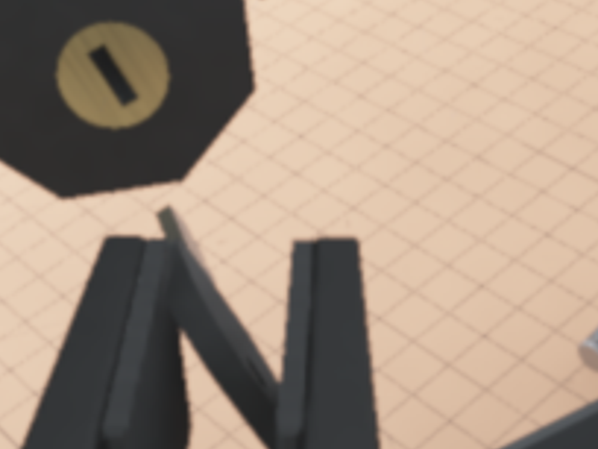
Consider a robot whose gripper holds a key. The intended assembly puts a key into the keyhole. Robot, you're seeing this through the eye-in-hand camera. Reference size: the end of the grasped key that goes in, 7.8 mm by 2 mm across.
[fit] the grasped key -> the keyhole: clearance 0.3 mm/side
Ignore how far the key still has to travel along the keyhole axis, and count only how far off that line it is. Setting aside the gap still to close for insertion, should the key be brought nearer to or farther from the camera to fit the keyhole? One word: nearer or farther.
nearer
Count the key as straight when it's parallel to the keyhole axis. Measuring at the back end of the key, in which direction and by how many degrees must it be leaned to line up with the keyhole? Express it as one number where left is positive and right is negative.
+5°
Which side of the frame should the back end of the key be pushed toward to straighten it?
Left
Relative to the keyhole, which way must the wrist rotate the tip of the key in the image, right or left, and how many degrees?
Right, 5 degrees
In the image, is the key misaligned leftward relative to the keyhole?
No
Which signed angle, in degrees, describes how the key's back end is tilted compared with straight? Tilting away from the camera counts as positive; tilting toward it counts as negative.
-2°
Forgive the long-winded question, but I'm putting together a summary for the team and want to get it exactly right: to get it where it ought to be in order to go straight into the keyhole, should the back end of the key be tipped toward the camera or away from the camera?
Away
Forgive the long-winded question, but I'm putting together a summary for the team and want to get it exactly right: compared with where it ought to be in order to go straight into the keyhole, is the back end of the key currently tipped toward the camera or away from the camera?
Toward
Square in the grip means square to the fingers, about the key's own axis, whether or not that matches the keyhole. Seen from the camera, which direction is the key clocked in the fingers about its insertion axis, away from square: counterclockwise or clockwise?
counterclockwise
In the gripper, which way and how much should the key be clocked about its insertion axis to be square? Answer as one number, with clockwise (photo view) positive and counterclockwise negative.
28°
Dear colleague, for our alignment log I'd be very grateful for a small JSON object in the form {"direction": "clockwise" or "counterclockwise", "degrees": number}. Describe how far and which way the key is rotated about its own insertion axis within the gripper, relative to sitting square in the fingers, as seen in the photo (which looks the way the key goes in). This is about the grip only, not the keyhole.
{"direction": "counterclockwise", "degrees": 28}
